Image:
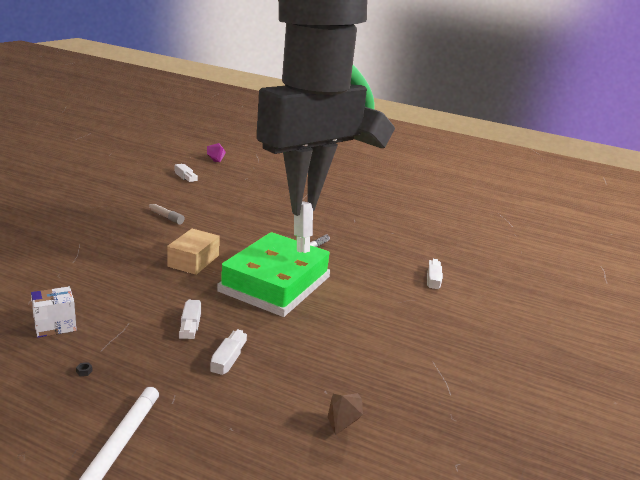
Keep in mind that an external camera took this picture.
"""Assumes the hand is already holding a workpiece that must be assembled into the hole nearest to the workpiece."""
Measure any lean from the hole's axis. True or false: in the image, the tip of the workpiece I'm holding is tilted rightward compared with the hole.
True
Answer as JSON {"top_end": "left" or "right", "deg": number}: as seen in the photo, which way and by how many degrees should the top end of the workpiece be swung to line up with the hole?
{"top_end": "right", "deg": 5}
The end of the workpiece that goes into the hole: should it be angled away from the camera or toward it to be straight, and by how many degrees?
Away from the camera, 10°
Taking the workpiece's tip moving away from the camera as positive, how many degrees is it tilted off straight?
-10°
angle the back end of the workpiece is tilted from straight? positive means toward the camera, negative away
-10°
